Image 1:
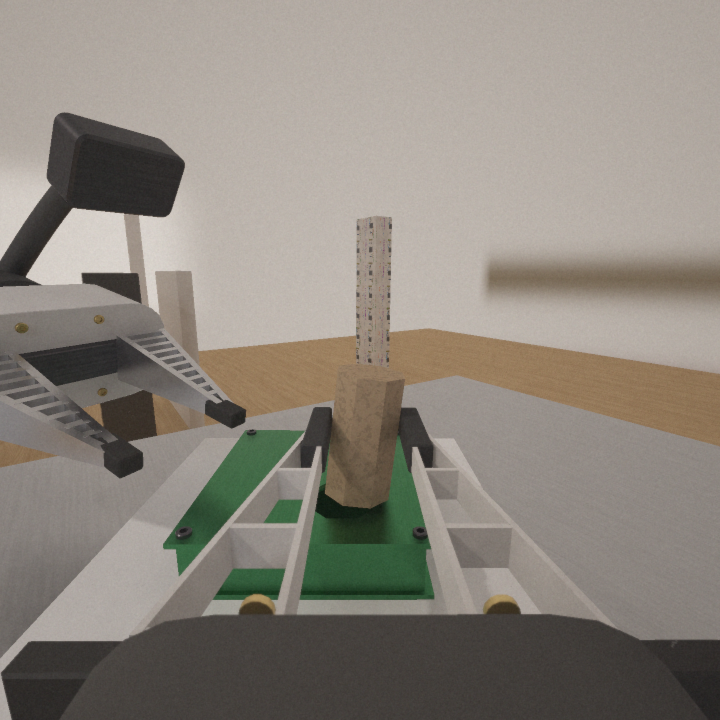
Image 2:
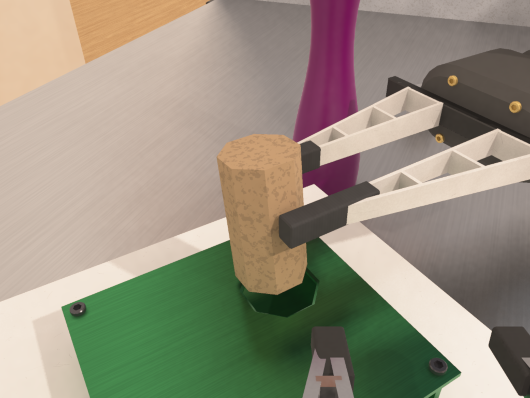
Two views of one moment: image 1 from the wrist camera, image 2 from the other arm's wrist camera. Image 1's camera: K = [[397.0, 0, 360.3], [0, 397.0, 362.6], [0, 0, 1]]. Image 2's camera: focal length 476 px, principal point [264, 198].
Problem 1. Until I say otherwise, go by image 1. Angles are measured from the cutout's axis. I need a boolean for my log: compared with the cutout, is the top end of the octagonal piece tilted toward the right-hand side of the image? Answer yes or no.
yes

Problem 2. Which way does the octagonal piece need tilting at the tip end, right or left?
Right

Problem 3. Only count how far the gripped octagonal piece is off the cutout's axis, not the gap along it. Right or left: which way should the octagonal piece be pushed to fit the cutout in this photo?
It should be pushed to the left.

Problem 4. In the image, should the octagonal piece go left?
Yes

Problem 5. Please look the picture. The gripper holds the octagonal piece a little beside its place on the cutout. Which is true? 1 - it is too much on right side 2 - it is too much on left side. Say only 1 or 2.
1
